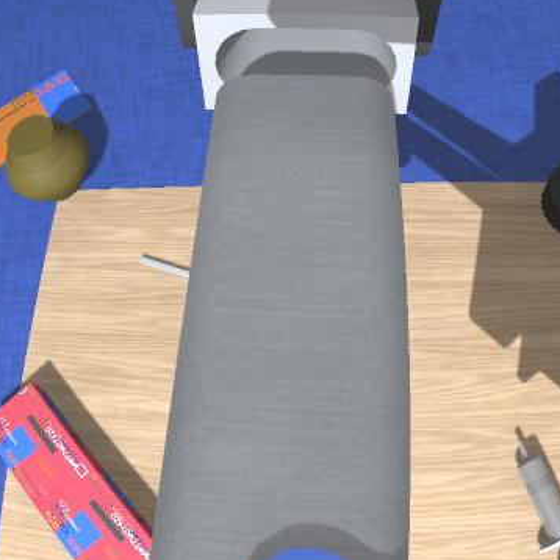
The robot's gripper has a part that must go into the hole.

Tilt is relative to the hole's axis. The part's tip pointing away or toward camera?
toward
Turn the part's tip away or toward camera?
away
